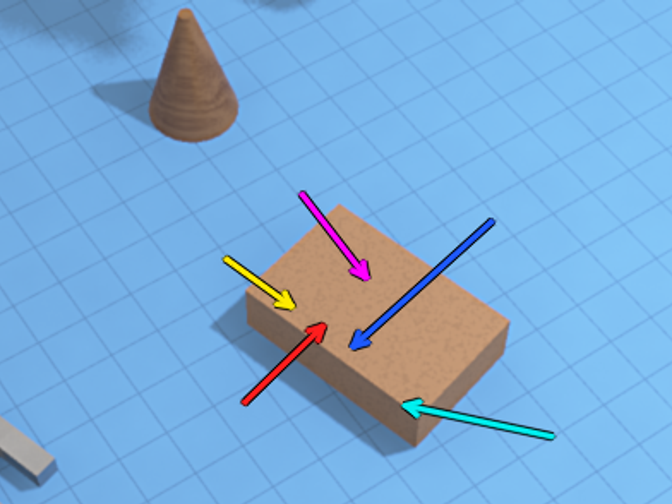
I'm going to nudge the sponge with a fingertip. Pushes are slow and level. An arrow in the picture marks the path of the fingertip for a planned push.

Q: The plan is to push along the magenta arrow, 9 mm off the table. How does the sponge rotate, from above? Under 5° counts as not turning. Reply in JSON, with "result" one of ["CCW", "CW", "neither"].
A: {"result": "CW"}
